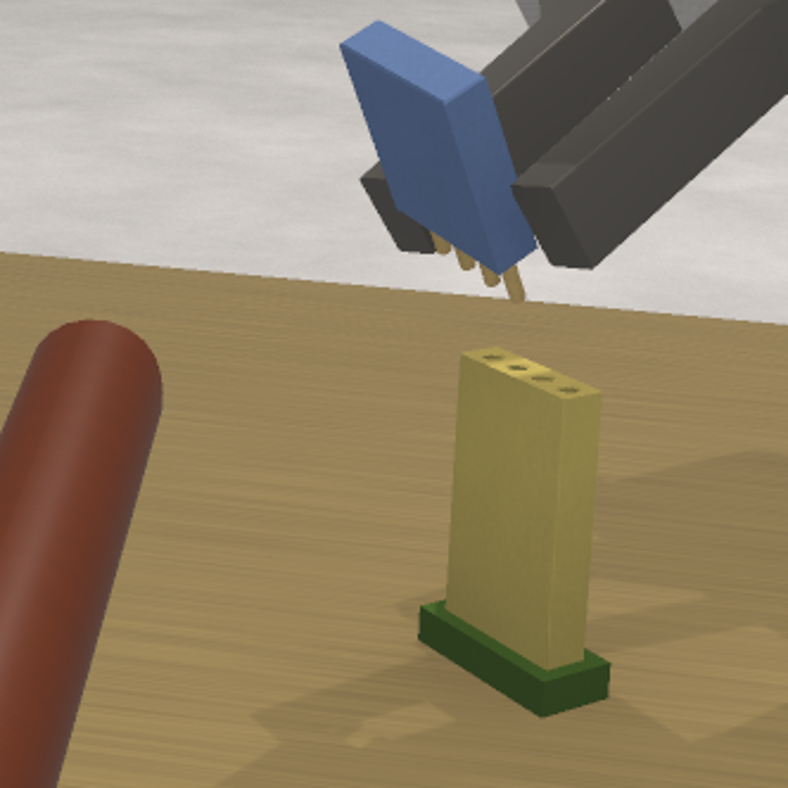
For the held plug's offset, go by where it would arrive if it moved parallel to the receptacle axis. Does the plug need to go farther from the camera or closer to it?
Farther from the camera, by 5.9 mm.
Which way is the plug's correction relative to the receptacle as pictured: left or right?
Right
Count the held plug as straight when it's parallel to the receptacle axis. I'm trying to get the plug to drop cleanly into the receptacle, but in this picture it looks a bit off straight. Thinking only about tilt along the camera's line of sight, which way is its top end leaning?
Toward the camera
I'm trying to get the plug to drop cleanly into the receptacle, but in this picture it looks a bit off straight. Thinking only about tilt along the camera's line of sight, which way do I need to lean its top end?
Away from the camera
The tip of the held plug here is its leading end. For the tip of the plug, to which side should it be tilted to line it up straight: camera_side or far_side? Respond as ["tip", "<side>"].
["tip", "camera_side"]
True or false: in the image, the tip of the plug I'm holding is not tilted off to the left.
True
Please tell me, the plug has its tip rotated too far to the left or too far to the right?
Too far to the right.
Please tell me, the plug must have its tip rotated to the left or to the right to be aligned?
To the left.
